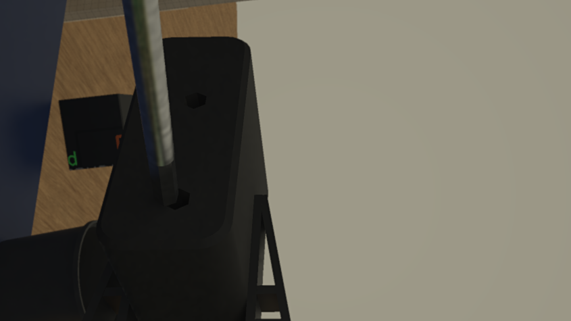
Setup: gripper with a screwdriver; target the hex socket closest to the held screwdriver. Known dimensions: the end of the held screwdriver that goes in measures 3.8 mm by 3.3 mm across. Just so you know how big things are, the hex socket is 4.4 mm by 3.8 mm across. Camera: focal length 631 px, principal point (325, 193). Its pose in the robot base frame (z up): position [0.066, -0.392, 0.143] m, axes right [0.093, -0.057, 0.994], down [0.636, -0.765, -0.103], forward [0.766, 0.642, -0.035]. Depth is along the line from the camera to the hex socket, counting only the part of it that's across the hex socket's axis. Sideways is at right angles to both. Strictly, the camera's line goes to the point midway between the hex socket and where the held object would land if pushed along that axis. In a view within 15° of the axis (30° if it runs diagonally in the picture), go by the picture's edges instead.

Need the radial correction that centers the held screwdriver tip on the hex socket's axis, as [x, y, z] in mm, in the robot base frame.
[0.1, -0.1, 1.5]
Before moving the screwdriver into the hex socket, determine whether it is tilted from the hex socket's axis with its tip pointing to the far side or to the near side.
far side
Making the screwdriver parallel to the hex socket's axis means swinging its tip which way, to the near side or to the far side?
near side
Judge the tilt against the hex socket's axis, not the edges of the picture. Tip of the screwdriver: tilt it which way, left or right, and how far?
6° to the right
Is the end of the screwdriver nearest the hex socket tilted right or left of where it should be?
left
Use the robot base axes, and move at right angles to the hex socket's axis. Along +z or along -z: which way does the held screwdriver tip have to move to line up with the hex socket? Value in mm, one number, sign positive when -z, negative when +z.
-2
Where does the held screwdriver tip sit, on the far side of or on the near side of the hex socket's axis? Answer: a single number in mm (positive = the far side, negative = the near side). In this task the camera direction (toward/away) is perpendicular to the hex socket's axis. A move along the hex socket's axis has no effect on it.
1
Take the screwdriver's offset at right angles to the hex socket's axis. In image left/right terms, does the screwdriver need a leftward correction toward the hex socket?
No
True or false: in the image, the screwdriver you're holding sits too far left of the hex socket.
True
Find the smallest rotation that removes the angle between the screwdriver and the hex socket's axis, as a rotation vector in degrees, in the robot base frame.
[0, -7, -3]
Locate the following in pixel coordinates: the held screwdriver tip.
(166, 197)
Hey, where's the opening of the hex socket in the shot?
(177, 199)
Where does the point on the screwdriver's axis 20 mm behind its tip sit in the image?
(154, 106)
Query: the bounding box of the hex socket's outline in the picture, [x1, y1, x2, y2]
[163, 188, 189, 209]
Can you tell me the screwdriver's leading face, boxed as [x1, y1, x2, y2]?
[154, 188, 178, 206]
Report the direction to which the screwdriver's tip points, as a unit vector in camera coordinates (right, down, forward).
[-0.12, 0.60, 0.79]
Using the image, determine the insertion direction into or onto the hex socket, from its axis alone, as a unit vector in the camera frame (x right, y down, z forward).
[0.01, 0.64, 0.77]
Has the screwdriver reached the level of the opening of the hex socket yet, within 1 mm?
yes
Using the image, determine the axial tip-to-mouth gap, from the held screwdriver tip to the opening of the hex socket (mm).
0
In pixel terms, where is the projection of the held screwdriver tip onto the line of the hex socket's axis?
(176, 197)
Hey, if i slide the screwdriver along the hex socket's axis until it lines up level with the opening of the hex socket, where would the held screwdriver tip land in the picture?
(167, 199)
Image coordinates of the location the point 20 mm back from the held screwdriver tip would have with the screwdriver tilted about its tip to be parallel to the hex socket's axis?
(135, 100)
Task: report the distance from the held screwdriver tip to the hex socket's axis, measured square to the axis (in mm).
2
